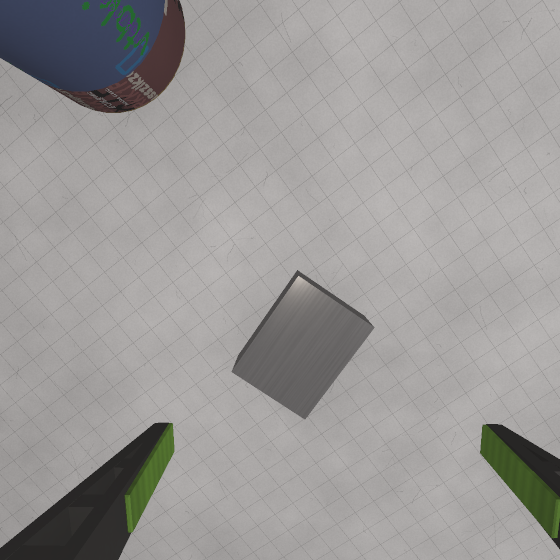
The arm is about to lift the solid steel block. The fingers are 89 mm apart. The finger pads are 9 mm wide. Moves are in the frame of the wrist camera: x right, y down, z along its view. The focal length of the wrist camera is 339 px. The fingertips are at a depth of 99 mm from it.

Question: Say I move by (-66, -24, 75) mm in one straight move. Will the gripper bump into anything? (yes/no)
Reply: yes

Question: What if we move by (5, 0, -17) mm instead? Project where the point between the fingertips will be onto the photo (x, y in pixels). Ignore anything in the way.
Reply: (355, 470)
